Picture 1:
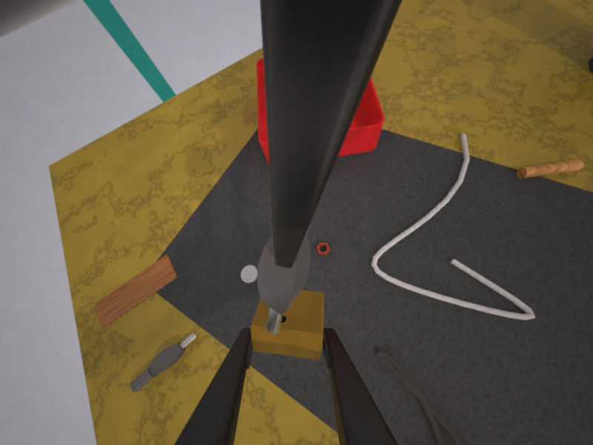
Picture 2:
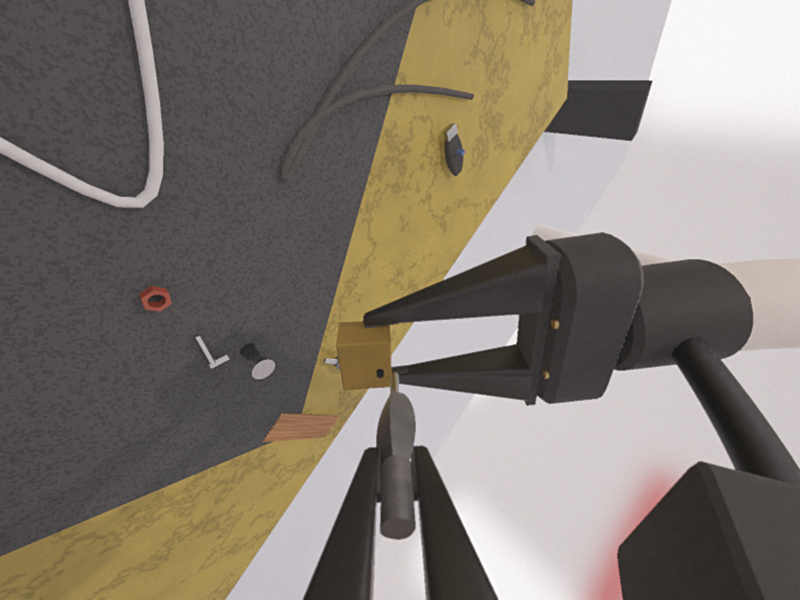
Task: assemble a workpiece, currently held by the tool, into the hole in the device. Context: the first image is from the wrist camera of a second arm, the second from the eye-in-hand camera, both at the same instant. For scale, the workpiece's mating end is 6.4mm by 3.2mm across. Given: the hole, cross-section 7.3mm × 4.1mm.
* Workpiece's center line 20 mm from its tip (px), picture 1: (278, 299)
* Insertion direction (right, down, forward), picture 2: [-0.08, -0.54, 0.84]
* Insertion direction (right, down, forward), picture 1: [-0.02, 0.88, 0.47]
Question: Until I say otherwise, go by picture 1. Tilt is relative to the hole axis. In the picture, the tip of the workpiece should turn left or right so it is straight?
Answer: right
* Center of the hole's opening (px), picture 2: (380, 373)
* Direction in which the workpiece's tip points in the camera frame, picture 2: [-0.03, -0.41, 0.91]
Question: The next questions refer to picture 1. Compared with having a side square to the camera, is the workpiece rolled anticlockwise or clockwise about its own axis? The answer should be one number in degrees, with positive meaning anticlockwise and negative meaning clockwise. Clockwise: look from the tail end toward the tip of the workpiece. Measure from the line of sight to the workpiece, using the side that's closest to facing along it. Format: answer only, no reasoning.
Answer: -27
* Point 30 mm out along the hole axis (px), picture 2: (381, 424)
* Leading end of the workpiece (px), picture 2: (394, 375)
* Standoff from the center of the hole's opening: 0.5 mm
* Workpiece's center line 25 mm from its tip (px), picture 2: (395, 410)
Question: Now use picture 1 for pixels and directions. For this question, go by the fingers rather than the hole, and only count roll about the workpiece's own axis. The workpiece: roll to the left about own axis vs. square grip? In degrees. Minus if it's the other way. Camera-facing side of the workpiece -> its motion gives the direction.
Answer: 24
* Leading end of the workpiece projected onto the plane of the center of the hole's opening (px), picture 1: (272, 332)
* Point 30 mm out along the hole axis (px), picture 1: (277, 270)
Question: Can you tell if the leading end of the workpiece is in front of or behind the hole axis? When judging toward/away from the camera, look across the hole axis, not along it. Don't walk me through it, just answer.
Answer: In front
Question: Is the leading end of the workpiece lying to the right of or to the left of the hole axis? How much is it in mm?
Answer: 3.4 mm left
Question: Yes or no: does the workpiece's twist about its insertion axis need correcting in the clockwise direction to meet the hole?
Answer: No
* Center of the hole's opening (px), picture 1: (279, 318)
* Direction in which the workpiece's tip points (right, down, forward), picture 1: [-0.18, 0.88, 0.44]
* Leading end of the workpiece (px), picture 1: (272, 331)
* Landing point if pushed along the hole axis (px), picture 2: (394, 374)
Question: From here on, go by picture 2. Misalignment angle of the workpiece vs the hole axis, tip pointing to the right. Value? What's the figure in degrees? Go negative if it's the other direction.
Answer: 2
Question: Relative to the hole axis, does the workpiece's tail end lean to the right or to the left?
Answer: Left
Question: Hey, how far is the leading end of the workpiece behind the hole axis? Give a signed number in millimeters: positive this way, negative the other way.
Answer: 1.7
